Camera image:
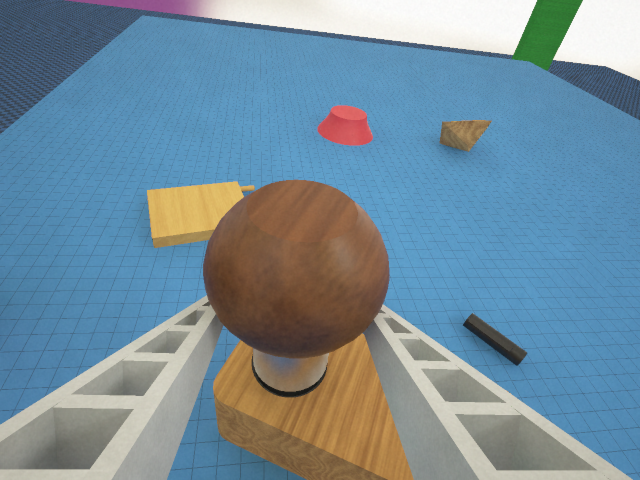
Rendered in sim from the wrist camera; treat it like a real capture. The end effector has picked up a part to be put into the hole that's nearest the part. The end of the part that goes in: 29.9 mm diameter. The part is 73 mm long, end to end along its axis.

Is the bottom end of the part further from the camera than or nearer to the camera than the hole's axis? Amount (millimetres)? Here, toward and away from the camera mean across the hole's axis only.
Nearer, 3 mm

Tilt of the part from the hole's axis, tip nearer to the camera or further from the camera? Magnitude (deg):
Nearer, 1.9 degrees

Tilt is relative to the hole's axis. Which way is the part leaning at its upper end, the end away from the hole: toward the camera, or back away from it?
Back away from it

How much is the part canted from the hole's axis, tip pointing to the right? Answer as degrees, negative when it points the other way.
2.0

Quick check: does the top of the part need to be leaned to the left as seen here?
No.

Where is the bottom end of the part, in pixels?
(290, 358)

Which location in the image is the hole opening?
(289, 360)

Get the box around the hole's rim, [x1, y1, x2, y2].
[254, 330, 324, 395]

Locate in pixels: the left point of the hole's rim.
(254, 355)

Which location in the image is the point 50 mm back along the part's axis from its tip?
(297, 268)

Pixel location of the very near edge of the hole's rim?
(285, 394)

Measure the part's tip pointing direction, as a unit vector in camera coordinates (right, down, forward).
[-0.10, 0.78, 0.62]

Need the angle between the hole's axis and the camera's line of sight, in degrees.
31.2 degrees

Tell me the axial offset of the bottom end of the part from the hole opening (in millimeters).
7 mm

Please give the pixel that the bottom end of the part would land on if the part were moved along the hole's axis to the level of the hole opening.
(289, 367)
